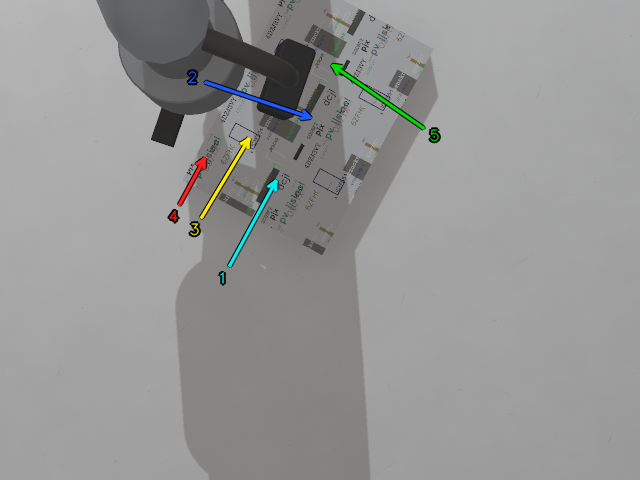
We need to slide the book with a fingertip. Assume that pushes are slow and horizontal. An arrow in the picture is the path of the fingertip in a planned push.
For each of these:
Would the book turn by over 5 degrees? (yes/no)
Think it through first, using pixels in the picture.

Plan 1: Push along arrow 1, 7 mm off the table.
Center of mass: (308, 116)
Path: (229, 265) to (275, 181)
Looking along the push, its line passes 2 mm right of the center of mass.
That leaves almost no lever to turn it.
Answer: no
